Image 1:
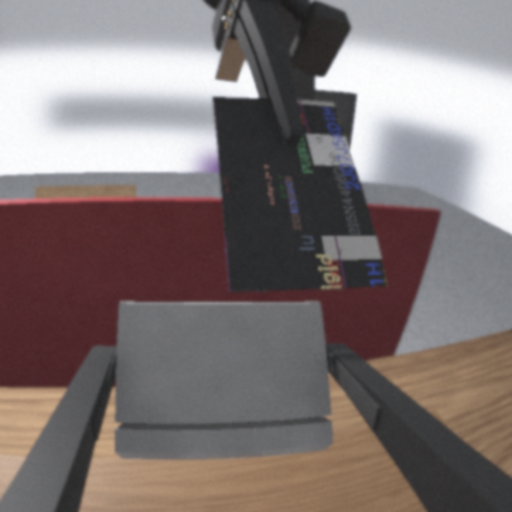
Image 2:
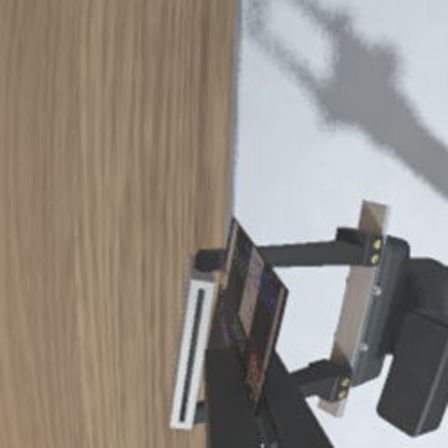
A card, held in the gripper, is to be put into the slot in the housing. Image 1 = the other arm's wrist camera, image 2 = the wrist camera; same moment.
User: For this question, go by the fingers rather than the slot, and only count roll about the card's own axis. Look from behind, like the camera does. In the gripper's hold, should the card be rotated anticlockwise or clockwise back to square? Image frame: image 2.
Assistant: It should be rotated anticlockwise by 8 degrees.
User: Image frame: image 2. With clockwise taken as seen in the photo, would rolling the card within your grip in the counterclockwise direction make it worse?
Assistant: No
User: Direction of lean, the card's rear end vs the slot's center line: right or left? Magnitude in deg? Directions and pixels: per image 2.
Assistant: 0 degrees
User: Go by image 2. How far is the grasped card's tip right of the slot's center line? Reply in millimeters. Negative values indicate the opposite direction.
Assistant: 13
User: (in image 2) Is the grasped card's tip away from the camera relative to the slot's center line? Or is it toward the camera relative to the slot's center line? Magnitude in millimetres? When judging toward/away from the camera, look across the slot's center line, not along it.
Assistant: Toward, 26 mm
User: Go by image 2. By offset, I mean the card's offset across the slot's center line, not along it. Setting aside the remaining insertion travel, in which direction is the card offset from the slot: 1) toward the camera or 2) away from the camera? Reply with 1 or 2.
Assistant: 1
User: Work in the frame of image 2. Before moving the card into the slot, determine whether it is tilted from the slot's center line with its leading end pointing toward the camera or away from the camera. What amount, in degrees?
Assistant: Toward, 1 degree
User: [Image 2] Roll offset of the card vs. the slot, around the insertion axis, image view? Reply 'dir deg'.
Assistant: cw 2
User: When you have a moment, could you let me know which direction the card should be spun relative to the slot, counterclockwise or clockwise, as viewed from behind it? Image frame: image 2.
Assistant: Counterclockwise
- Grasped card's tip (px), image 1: (313, 289)
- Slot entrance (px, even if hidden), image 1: (221, 307)
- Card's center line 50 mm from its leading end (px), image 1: (290, 162)
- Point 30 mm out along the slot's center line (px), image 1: (217, 223)
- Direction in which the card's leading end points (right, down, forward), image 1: [0.03, 0.91, -0.42]
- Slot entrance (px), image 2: (191, 359)
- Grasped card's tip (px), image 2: (218, 291)
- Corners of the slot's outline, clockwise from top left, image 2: (198, 289), (205, 289), (184, 422), (178, 421)
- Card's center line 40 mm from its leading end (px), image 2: (230, 334)
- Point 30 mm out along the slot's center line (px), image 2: (193, 397)
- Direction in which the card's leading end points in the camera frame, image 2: [-0.04, -0.20, 0.98]
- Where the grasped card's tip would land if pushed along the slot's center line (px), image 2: (218, 288)
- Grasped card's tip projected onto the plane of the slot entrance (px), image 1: (315, 300)
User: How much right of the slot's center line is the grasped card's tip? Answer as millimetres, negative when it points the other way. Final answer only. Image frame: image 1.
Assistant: 29
